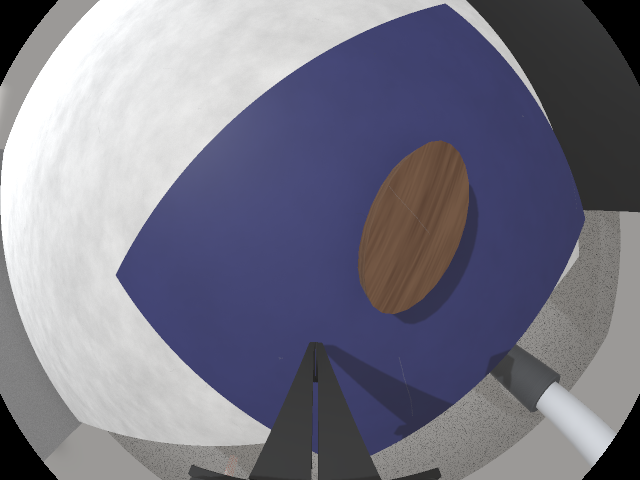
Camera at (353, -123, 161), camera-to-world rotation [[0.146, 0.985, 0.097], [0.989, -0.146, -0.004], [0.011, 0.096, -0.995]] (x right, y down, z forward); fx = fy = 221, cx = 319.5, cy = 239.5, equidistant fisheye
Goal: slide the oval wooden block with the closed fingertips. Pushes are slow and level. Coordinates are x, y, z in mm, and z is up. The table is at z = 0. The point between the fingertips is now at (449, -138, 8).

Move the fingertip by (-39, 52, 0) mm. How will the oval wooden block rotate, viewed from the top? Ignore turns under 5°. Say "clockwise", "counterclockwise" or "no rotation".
no rotation
